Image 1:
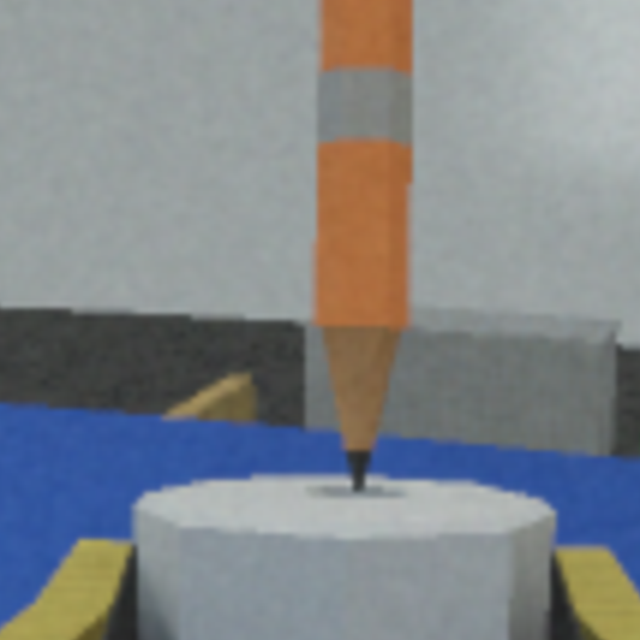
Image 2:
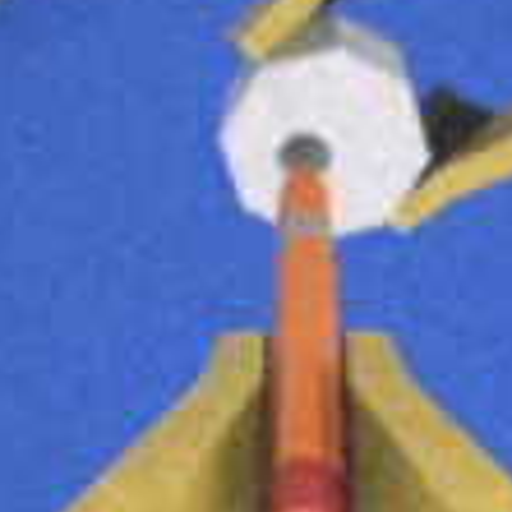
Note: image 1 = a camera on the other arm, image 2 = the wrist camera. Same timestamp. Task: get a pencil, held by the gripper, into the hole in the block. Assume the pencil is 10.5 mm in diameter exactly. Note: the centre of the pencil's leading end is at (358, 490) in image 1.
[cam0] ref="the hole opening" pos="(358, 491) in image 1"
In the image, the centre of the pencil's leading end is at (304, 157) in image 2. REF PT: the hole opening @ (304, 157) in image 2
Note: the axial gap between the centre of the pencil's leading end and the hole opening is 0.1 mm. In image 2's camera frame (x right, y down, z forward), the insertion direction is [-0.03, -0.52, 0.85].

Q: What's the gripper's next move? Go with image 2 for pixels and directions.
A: It's lined up and straight, so slide it straight in.
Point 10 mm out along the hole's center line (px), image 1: (359, 403)
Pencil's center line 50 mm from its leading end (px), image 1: (366, 50)
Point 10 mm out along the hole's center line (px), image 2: (304, 174)
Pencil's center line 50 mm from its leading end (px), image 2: (304, 263)
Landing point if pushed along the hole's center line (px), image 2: (304, 157)
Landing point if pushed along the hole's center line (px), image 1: (358, 491)
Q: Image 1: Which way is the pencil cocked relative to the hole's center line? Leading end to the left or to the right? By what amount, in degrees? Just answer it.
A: 0°
